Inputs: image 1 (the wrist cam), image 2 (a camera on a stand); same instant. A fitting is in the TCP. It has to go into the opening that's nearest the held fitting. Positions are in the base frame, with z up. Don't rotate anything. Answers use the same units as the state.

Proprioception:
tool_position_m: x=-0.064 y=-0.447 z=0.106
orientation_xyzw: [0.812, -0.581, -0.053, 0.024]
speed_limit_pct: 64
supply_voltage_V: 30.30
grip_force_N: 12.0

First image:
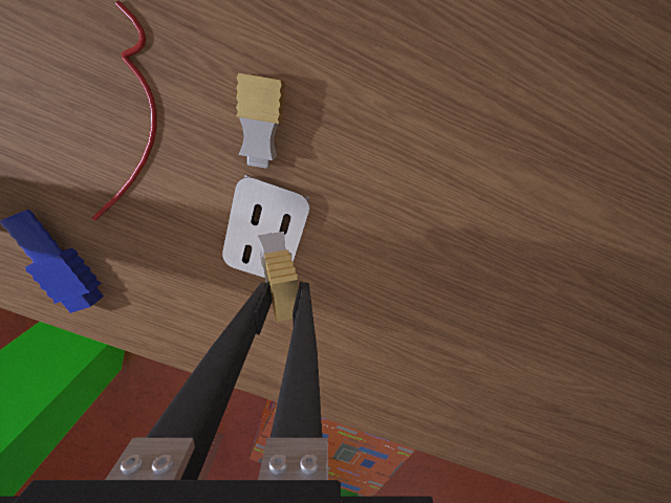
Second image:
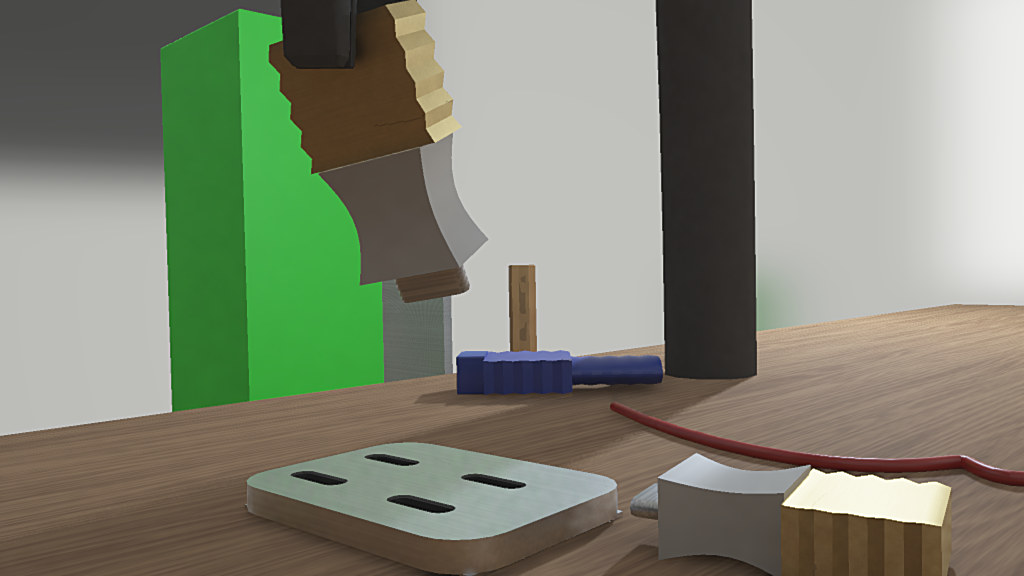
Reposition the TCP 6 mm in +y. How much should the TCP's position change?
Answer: x=0.000 y=0.006 z=0.000
